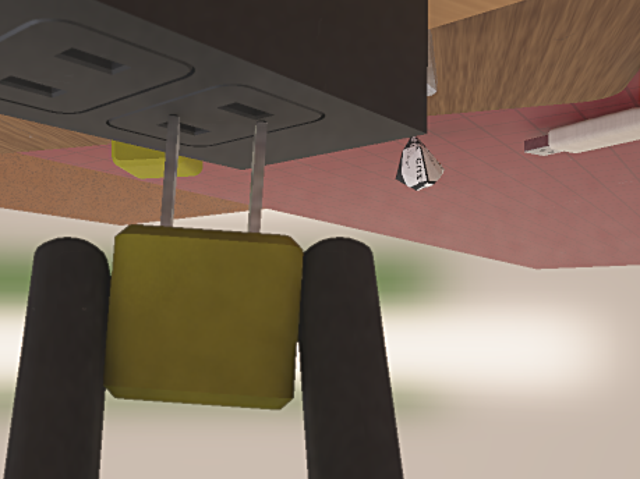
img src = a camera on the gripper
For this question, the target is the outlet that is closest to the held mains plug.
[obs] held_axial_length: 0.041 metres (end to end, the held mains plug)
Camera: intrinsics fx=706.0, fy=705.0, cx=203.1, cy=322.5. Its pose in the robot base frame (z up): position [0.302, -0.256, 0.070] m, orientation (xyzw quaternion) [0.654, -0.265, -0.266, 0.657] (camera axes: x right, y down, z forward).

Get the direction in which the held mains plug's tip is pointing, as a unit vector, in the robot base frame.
[0.00, -0.10, -0.99]

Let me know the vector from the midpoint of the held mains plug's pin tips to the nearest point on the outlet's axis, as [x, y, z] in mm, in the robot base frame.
[-1.1, -0.3, 0.0]

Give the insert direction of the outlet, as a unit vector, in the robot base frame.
[0.00, 0.00, -1.00]

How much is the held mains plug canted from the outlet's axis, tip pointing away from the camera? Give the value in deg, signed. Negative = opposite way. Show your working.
If it were straight, the held mains plug would be seen about 75° from end-on
It's seen about 70° from end-on
Its rear end leans 75 - 70 = 5° toward the camera, so its tip points away from the camera
So: 5

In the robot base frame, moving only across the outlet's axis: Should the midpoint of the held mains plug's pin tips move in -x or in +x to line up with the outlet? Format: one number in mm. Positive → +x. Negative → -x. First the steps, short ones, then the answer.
Move right ≈ -0.6 mm, along [0.73, -0.68, 0.00]
Move away from the camera ≈ 1.0 mm, along [-0.68, -0.73, 0.00]
x: -0.6 × 0.73 + 1.0 × -0.68 = -1.1 mm
So: -1.1

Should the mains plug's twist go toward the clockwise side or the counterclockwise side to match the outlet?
counterclockwise

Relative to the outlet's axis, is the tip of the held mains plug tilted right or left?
Right

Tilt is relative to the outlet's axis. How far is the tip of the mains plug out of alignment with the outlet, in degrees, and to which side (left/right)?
4 degrees, right

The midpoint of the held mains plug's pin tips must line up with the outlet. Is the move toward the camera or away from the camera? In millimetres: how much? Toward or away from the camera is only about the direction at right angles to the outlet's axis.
Away, 1.0 mm

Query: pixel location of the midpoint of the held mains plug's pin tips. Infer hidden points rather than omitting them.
(217, 124)

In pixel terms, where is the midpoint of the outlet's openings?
(213, 120)

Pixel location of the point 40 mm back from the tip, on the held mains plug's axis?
(198, 395)

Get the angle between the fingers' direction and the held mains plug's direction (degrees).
25°

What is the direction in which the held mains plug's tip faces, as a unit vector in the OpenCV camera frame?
[0.07, -1.00, 0.07]

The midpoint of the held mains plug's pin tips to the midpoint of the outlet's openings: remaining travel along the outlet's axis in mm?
0.8 mm

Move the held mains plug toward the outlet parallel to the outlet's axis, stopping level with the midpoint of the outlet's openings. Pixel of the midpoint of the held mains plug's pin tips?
(217, 118)

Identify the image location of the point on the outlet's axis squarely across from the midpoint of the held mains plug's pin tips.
(213, 125)
